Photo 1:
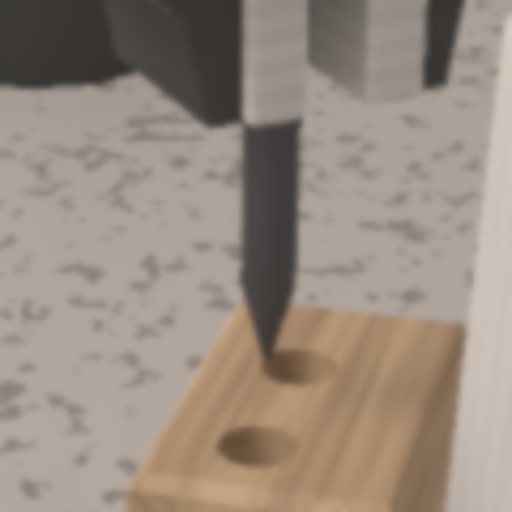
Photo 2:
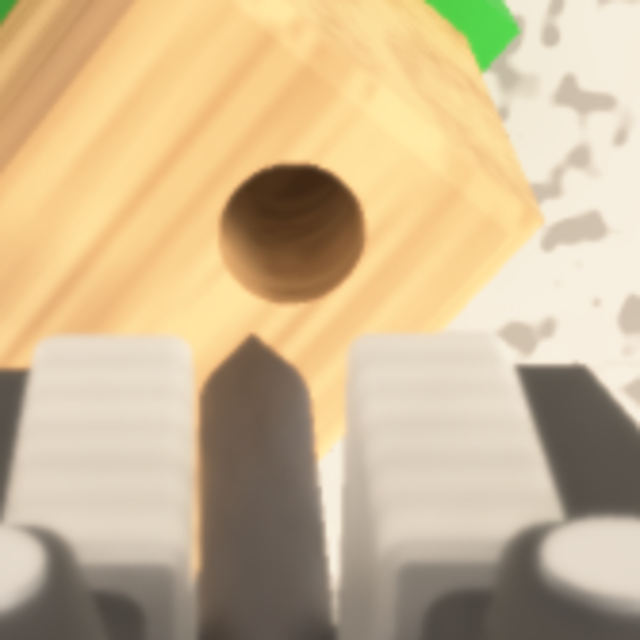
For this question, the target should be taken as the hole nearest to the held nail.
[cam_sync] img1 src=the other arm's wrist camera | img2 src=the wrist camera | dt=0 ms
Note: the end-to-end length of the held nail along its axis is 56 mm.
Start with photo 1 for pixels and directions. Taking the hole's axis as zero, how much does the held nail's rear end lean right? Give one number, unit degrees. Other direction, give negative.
0.7
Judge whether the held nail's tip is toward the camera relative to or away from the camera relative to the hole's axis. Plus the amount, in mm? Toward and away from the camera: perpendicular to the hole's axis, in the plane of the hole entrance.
away, 4.0 mm
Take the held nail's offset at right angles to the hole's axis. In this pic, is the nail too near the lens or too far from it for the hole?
Too far
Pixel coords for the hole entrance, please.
(257, 446)
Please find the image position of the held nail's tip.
(266, 359)
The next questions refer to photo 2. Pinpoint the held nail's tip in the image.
(251, 341)
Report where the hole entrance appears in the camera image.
(291, 234)
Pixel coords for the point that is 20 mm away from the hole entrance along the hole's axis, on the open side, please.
(307, 374)
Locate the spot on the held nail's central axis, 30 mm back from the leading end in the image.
(264, 604)
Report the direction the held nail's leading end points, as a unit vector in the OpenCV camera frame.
[0.03, -0.51, 0.86]
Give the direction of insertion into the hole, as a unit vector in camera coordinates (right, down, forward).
[0.02, -0.53, 0.85]
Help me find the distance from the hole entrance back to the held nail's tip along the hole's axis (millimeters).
8.3 mm
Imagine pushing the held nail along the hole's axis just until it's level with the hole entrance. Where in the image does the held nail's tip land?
(248, 286)
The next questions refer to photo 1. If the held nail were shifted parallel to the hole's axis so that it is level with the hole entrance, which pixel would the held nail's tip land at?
(266, 427)
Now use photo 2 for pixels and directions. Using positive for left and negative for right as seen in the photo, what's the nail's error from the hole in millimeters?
+2.8 mm
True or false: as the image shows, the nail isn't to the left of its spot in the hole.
False
